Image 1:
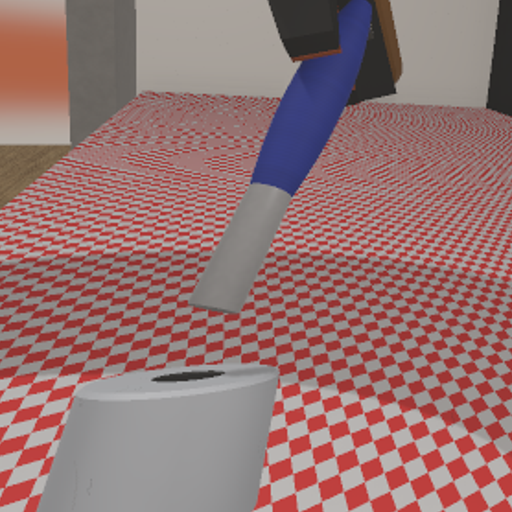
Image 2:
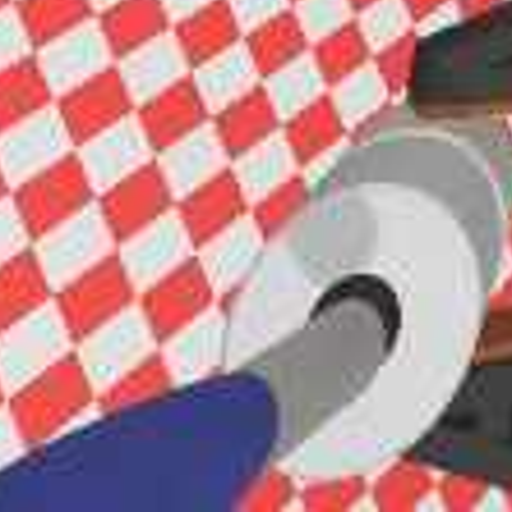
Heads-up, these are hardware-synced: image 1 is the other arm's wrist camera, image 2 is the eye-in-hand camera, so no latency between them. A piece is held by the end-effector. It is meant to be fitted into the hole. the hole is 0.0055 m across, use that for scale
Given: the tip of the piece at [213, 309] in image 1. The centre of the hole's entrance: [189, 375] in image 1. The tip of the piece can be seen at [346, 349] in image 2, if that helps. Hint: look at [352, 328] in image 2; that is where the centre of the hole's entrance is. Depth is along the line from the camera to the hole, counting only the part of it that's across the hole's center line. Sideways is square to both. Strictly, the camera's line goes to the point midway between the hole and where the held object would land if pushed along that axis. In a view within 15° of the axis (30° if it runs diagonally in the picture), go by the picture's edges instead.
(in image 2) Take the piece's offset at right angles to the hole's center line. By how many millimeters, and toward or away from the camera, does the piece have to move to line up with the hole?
1.6 mm away from the camera.
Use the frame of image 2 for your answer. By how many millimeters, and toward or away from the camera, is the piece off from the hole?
1.6 mm toward the camera.
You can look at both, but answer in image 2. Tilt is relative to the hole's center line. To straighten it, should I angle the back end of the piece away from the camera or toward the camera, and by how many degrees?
Away from the camera, 3 degrees
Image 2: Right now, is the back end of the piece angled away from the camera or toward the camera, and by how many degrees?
Toward the camera, 3 degrees
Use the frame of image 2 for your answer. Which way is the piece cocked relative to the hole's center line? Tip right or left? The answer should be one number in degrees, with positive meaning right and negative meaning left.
14
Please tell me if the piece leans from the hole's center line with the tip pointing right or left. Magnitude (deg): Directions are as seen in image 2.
14 degrees right
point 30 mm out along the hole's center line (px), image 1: [257, 100]
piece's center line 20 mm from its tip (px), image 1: [294, 143]
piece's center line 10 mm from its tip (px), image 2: [261, 412]
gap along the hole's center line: 6.0 mm
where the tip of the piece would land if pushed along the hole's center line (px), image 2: [371, 303]
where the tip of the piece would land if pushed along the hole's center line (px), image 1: [197, 377]
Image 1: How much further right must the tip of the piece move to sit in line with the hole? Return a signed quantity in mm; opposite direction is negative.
-0.6
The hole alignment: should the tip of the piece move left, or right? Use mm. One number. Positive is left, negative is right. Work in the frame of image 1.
0.6
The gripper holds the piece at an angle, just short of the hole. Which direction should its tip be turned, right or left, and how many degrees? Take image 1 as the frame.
Right, 13 degrees
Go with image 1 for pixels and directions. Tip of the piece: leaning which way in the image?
Left
